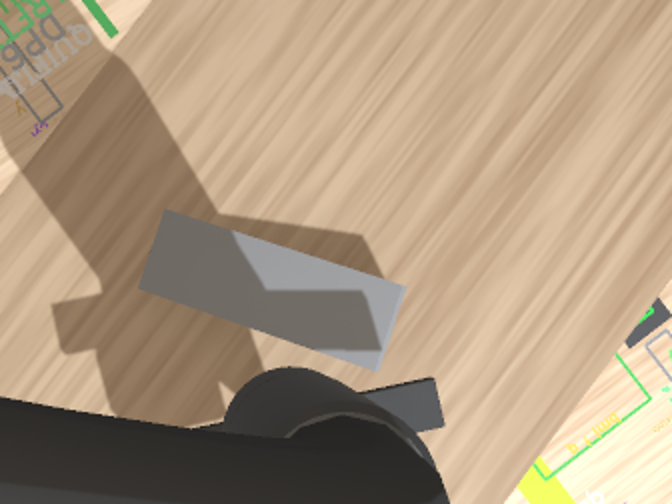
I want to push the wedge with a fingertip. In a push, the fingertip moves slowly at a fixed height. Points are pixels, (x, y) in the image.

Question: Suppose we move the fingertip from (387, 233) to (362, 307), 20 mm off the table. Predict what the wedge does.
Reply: It slides, and turns clockwise by about 15° (seen from above).
